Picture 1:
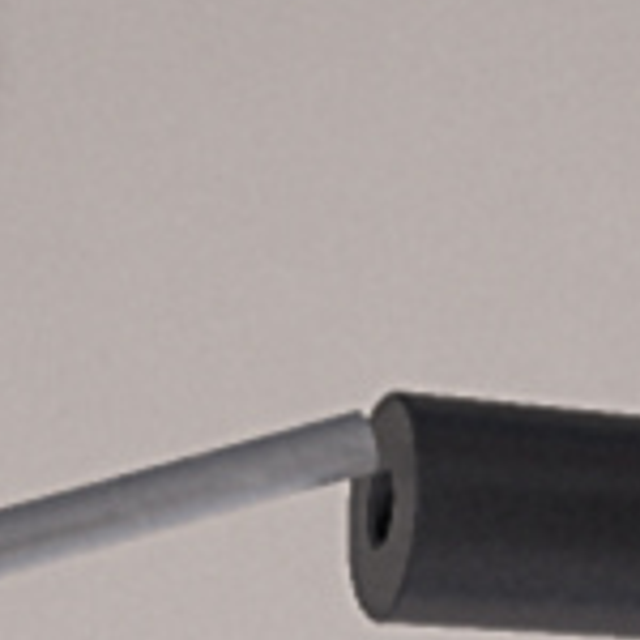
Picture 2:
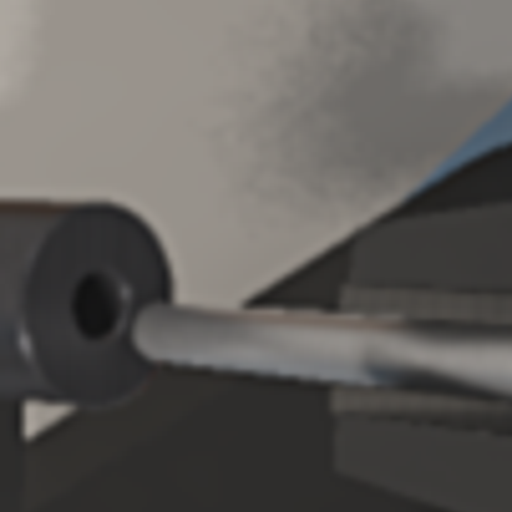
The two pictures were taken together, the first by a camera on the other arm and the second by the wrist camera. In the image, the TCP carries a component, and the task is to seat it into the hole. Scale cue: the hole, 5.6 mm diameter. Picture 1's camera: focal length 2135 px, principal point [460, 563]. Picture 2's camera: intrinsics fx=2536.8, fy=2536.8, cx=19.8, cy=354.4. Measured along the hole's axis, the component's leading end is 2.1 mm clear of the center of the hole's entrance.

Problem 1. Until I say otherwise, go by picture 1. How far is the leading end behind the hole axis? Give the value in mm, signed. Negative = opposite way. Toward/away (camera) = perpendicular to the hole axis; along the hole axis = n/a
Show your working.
Picture 1: leading end at [365, 440], hole at [380, 506]
Picture 2: leading end at [160, 331], hole at [101, 305]
Let g be the gap along the axis, d the offset away from picture 1's camera, and s the offset downward in picture 1
s ≈ -4.7 mm
In picture 1 it looks 1.4 mm out along the axis: 0.95 g + 0.3 d = 1.4
In picture 2 it looks 1.8 mm across the axis (down is positive): -1.0 d + 0.04 s = 1.8
Solving: g = 2.1 mm, d = -2.0 mm
Final answer: -2.0

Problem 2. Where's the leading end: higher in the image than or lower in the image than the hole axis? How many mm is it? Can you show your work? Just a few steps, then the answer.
Leading end at [365, 440], hole at [380, 506]
Gap along the axis ≈ 2.1 mm
Pushed straight in, it lands at [393, 443]
Its miss has a component of 64.0 px toward the top of the picture
Scale that way ≈ 13.58 px/mm
Offset = 64.0 / 13.58 = 4.7 mm
Final answer: 4.7 mm higher

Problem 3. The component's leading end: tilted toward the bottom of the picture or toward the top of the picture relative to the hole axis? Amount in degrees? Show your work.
Leading end at [365, 440]
20 mm back along its center line: [100, 515]
If it were straight, that would be at [91, 415]
The difference has a component of 98.5 px toward the bottom of the picture
At about 14.31 px/mm, that's 98.5 / 14.31 = 6.9 mm
Its back end leans asin(6.9 / 20) = 20° that way, so its leading end points toward the top of the picture
Final answer: 20 degrees up
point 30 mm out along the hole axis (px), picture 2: [367, 324]
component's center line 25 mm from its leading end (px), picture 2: [286, 342]
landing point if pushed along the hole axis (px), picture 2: [143, 329]

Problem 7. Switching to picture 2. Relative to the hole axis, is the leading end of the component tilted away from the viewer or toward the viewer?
away

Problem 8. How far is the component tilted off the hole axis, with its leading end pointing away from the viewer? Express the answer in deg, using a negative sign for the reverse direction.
20
